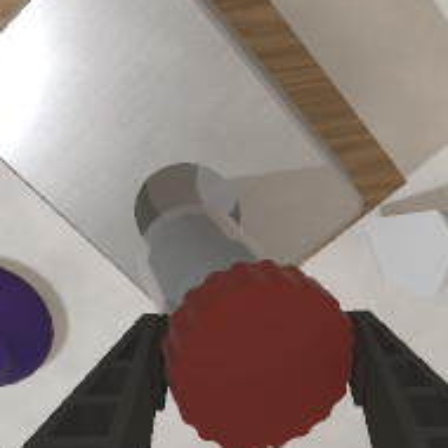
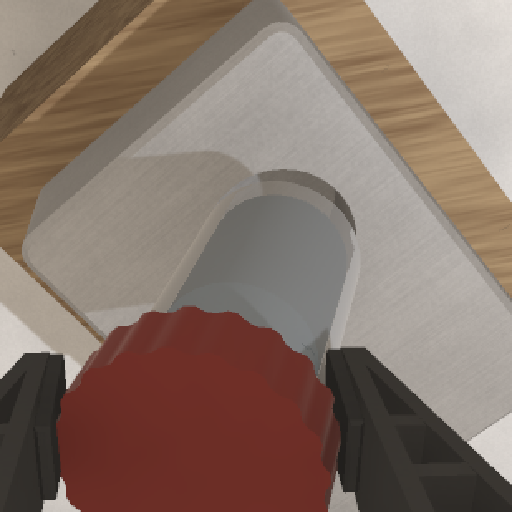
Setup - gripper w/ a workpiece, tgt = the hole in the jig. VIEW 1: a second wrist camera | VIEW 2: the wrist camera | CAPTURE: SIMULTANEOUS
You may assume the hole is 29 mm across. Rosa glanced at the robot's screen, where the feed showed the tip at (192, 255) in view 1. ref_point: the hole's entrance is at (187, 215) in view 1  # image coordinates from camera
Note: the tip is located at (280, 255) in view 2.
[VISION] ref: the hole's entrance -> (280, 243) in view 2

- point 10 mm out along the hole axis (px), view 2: (286, 264)
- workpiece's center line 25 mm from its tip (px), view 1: (216, 292)
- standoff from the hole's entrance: 17.4 mm
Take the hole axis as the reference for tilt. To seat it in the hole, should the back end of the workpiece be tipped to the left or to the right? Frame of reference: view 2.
right
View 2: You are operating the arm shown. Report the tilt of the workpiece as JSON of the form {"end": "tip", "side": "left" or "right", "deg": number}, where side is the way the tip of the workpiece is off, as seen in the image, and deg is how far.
{"end": "tip", "side": "right", "deg": 16}
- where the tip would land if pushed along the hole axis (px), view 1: (196, 231)
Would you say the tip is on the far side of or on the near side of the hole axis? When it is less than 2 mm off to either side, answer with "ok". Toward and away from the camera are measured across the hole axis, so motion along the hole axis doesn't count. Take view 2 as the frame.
near side
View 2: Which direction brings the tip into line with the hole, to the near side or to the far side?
far side
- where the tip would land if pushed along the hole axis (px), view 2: (270, 219)
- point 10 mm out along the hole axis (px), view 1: (185, 228)
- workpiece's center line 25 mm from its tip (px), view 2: (250, 325)
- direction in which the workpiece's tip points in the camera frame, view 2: [0.22, -0.52, 0.83]
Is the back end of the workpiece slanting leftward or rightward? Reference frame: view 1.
It slants rightward.
